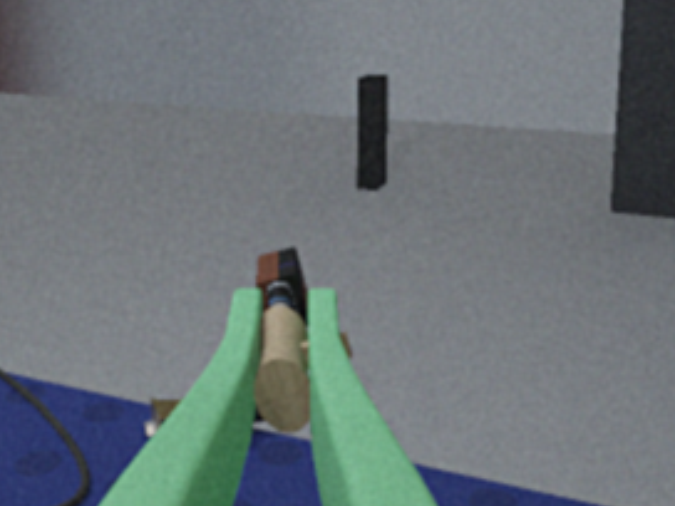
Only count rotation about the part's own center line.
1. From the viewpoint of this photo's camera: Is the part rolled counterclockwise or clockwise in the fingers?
counterclockwise
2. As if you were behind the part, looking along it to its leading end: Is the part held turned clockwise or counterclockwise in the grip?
counterclockwise
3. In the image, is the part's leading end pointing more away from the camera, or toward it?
away
